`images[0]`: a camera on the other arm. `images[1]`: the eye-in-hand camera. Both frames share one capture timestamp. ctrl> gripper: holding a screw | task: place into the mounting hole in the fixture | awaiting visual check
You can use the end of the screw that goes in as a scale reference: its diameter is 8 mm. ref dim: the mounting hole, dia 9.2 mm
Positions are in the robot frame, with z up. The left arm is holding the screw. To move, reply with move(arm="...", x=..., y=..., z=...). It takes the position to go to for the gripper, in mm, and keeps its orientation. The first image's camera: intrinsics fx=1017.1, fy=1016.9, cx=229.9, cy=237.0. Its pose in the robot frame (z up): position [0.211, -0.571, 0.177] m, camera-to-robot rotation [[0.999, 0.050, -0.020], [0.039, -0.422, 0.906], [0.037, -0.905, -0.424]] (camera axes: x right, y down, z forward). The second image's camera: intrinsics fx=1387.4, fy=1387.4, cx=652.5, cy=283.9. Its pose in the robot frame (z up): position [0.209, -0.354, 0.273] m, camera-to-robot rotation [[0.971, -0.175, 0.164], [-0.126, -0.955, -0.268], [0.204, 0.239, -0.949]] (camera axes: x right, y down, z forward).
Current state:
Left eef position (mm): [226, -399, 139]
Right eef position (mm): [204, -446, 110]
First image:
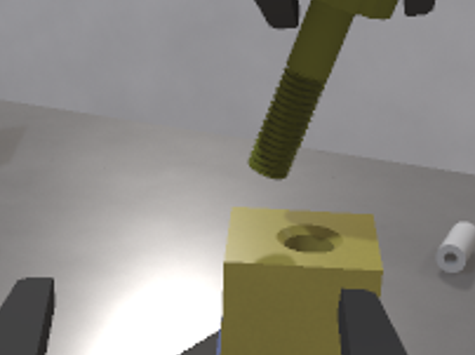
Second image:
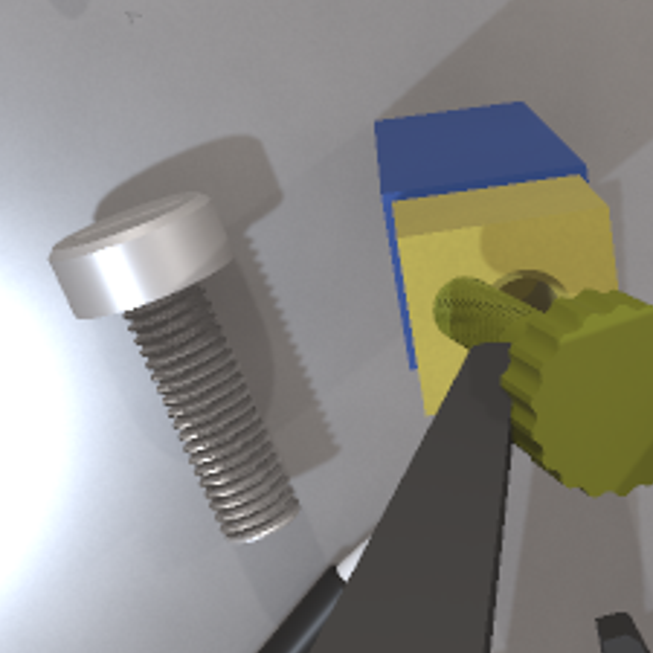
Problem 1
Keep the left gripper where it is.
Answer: move(arm="left", x=226, y=-399, z=139)

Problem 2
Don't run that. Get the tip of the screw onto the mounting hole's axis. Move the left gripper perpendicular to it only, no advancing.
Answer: move(arm="left", x=234, y=-404, z=139)
